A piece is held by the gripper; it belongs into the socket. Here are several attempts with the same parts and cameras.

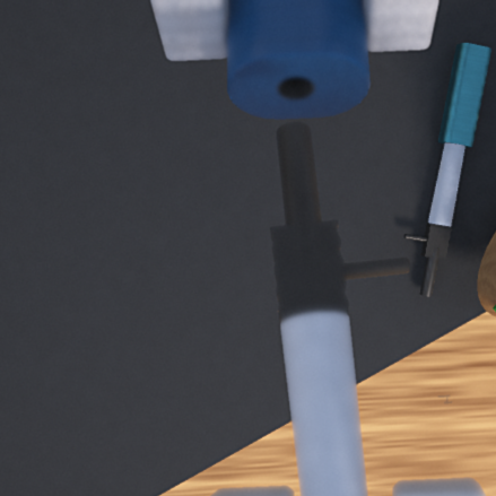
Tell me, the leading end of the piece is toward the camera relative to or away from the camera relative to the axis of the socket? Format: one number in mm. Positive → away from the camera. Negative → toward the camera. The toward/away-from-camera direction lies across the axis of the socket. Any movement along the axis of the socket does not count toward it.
-4
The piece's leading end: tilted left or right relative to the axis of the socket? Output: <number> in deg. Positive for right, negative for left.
-4
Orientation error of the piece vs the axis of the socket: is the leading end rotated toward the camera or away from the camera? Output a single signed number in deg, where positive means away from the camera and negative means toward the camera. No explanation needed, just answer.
-5
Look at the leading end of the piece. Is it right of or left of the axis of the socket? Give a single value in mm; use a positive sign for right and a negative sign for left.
0
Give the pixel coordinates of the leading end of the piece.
[293, 130]
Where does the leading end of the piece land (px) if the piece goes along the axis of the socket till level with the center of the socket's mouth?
[291, 64]

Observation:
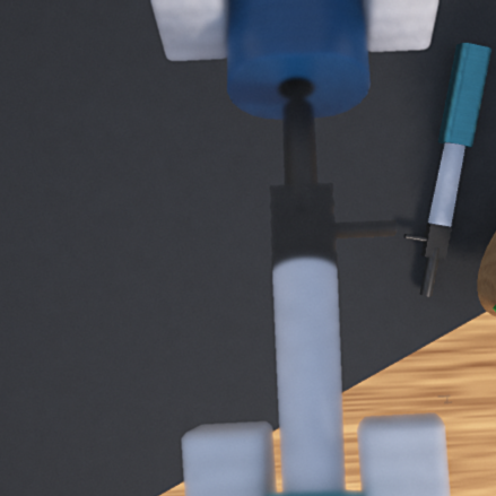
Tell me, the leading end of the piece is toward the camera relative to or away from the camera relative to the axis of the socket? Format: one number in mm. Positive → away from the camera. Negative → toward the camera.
1
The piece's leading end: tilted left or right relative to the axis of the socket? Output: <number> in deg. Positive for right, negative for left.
0
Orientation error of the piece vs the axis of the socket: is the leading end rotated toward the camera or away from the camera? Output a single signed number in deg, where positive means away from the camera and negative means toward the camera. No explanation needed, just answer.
2
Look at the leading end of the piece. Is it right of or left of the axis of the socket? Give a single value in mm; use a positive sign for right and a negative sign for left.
0
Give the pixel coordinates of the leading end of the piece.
[298, 108]
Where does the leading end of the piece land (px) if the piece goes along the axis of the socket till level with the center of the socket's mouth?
[297, 94]

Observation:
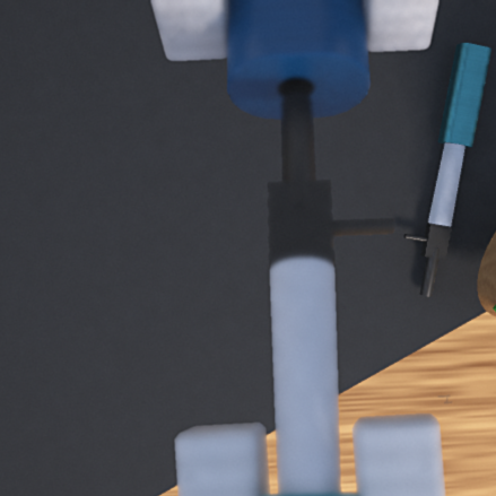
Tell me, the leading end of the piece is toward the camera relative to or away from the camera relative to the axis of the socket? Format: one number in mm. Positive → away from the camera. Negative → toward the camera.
0
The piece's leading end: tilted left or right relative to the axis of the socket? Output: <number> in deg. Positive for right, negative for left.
0
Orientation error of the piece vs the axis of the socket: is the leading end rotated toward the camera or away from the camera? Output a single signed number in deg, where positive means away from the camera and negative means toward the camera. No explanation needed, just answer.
0
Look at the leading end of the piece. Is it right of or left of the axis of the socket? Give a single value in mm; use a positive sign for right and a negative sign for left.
0
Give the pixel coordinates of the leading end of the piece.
[296, 101]
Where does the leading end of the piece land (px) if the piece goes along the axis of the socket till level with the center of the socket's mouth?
[296, 88]
